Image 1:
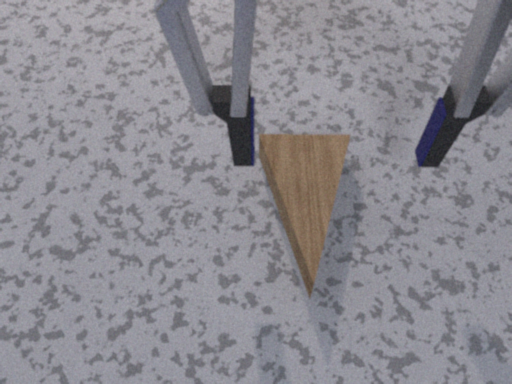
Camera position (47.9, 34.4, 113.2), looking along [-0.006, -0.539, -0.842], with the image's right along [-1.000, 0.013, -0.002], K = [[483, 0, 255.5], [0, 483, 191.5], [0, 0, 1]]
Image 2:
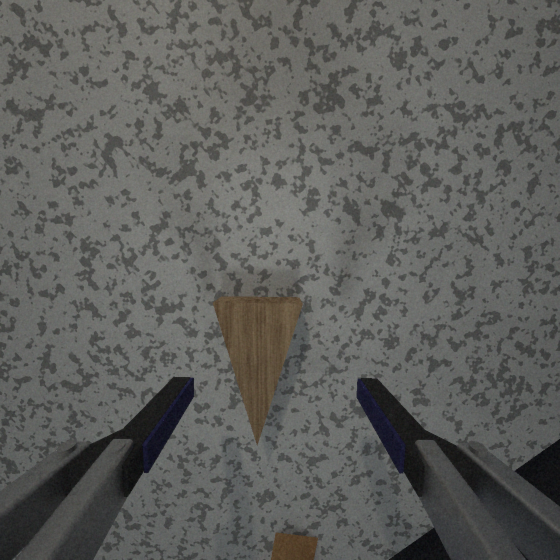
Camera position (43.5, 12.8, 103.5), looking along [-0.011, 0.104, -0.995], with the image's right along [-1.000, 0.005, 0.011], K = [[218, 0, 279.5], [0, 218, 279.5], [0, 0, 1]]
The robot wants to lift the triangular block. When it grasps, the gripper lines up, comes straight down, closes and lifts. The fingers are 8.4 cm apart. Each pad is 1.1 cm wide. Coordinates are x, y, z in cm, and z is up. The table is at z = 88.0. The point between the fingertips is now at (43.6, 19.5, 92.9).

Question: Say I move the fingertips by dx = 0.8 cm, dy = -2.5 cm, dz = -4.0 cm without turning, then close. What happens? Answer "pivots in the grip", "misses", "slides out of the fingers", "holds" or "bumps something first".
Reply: holds

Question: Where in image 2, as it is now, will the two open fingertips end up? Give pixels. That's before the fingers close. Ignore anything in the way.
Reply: (202, 317) and (324, 318)
